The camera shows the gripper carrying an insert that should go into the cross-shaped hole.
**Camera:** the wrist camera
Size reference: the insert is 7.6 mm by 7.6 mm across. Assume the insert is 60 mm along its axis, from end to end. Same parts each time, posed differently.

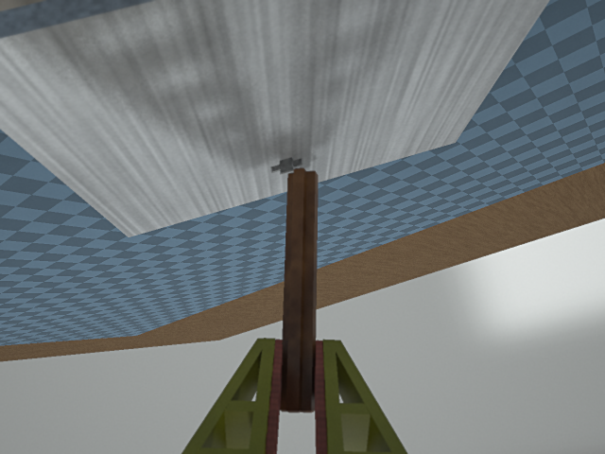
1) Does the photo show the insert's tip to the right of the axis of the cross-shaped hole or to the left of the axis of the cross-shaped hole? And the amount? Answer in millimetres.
right, 3 mm
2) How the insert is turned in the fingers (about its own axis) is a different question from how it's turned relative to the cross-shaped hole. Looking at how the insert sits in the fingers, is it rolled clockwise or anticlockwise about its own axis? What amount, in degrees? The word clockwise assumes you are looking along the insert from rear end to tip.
anticlockwise, 17.1°
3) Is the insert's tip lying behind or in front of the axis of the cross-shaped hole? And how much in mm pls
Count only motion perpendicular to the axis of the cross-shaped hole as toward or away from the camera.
behind, 3 mm
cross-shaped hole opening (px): [286, 165]
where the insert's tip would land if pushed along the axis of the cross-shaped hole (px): [300, 165]

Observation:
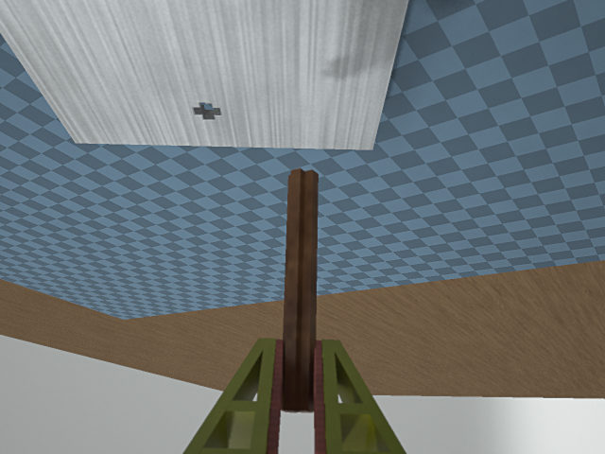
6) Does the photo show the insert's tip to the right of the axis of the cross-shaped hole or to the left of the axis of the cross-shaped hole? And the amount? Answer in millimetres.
right, 29 mm
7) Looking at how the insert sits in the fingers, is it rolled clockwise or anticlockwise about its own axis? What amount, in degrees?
anticlockwise, 31.7°
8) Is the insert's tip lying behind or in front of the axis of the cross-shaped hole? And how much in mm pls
in front, 15 mm
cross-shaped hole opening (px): [207, 112]
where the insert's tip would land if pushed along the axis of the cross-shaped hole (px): [305, 90]

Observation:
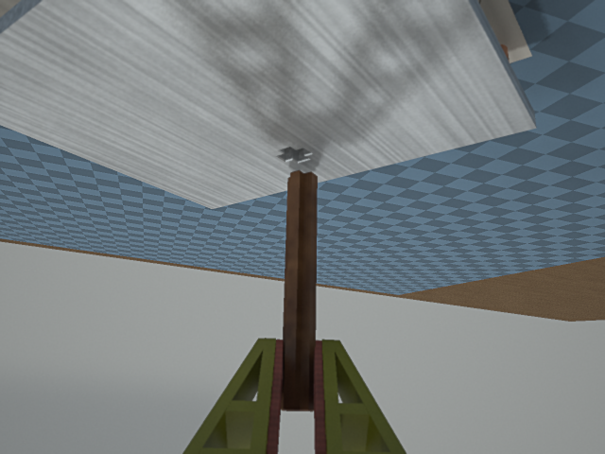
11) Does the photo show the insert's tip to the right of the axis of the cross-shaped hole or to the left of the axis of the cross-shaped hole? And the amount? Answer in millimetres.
right, 2 mm
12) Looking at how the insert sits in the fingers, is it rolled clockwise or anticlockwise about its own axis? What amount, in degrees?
anticlockwise, 31.8°
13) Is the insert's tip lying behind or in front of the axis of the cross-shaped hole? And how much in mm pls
behind, 8 mm
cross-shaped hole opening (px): [294, 155]
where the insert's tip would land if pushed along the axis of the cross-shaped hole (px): [302, 168]

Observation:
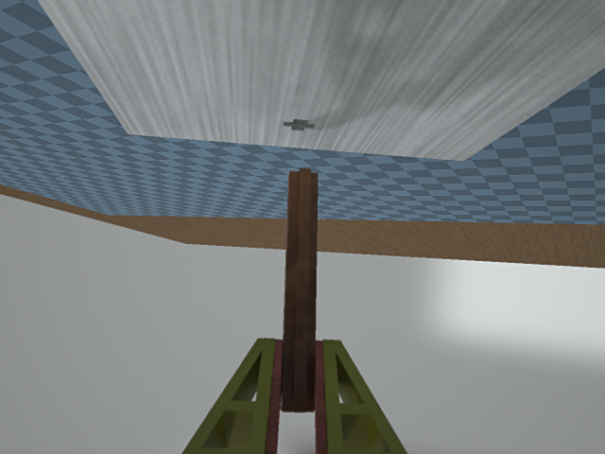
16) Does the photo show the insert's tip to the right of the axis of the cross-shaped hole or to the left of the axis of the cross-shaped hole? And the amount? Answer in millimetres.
right, 2 mm
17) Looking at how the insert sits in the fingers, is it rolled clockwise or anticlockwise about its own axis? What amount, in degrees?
clockwise, 8.1°
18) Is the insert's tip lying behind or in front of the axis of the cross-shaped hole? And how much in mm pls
behind, 2 mm
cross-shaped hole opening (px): [299, 125]
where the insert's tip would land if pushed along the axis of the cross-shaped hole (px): [305, 129]

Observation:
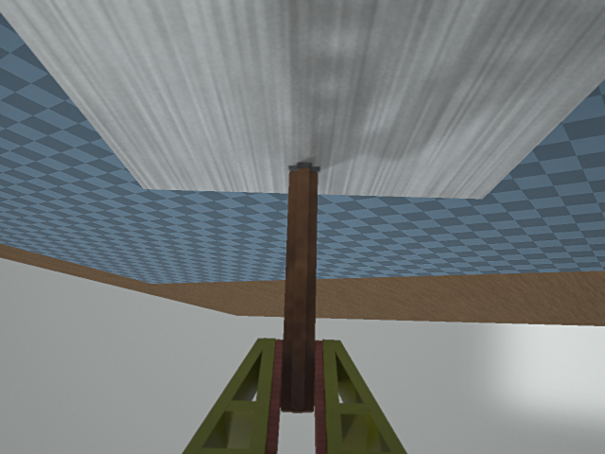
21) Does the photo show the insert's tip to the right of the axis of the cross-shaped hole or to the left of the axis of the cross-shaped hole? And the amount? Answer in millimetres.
0 mm
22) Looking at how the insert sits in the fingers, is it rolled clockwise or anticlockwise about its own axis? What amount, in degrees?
0.0°
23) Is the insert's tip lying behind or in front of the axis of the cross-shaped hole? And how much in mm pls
0 mm
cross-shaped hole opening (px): [304, 169]
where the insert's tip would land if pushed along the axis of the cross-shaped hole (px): [303, 169]

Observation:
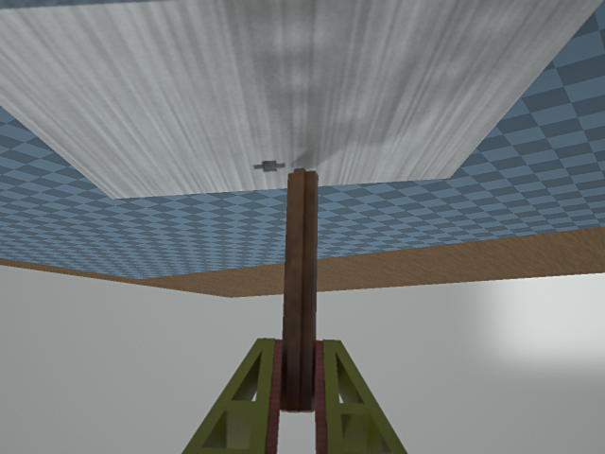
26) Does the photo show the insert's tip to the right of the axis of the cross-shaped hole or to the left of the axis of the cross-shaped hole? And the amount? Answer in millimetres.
right, 9 mm
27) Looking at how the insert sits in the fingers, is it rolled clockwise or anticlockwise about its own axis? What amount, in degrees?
anticlockwise, 17.7°
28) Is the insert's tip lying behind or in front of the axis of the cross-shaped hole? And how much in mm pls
0 mm
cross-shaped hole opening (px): [269, 166]
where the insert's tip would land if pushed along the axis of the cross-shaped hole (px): [302, 165]
